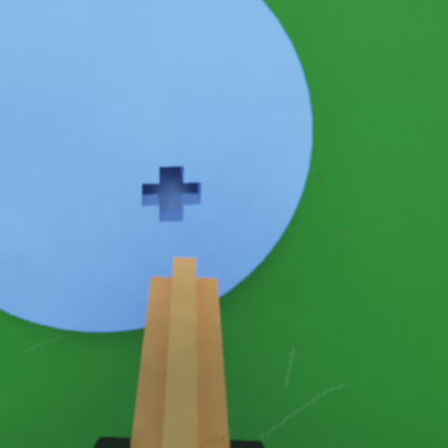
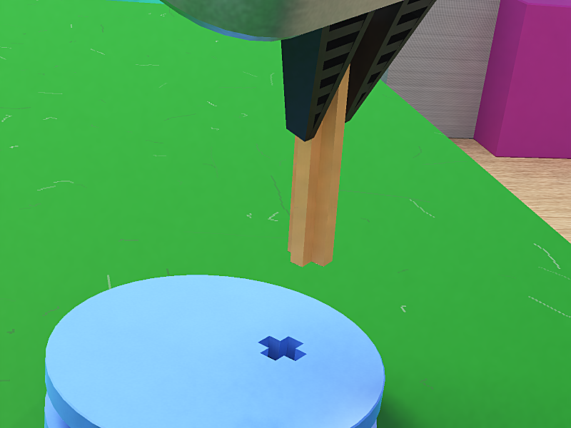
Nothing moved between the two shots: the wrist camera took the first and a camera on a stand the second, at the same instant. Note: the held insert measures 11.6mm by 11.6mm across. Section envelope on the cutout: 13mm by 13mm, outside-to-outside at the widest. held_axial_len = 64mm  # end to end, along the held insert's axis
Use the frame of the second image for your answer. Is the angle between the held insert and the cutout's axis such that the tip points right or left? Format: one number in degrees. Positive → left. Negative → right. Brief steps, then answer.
Tip at (309, 256)
30 mm back along its center line: (317, 151)
If it were straight, that would be at (324, 147)
The difference has a component of 6.0 px left
At about 4.06 px/mm, that's 6.0 / 4.06 = 1.5 mm
Its tail end leans asin(1.5 / 30) = 3° that way, so its tip points right
=> -3
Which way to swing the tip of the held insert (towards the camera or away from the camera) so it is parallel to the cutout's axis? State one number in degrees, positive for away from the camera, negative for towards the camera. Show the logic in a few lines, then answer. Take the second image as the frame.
Tip at (309, 256)
30 mm back along its center line: (317, 151)
If it were straight, that would be at (324, 147)
The difference has a component of 3.4 px towards the camera
At about 1.3 px/mm, that's 3.4 / 1.3 = 2.6 mm
Its tail end leans asin(2.6 / 30) = 5° that way, so its tip points away from the camera
=> -5
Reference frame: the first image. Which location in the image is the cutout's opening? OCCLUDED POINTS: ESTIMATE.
(171, 194)
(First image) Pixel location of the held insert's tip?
(183, 286)
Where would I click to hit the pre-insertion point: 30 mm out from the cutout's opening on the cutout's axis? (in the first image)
(183, 262)
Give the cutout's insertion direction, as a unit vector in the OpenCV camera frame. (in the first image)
[-0.09, -0.27, 0.96]
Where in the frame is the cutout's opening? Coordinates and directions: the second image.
(282, 348)
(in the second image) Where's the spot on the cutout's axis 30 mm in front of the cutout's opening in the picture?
(294, 249)
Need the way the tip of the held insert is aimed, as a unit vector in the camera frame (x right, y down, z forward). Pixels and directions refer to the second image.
[-0.05, 0.88, 0.46]
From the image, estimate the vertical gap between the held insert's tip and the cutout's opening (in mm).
29.7
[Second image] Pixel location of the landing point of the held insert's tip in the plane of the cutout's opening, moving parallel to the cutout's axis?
(296, 354)
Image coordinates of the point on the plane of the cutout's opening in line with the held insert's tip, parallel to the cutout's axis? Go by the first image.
(172, 214)
